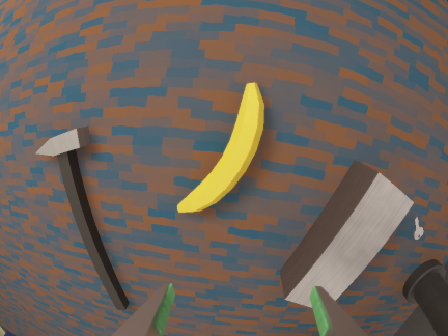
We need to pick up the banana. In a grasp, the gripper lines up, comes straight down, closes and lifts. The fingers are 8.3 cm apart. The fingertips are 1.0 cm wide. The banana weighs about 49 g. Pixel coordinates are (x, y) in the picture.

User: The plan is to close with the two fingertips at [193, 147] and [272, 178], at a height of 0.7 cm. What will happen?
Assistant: It's held firmly, and lifts cleanly.
